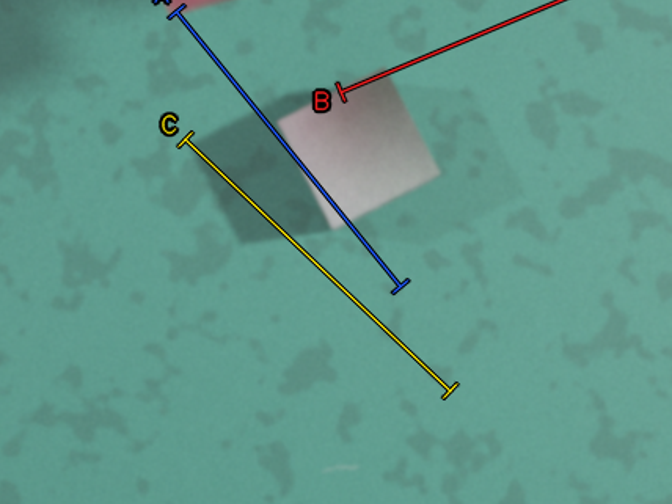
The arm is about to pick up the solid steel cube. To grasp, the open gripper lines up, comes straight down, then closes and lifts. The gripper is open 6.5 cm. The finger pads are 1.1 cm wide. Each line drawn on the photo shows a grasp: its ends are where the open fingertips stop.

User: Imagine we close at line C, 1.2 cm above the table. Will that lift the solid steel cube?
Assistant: No.
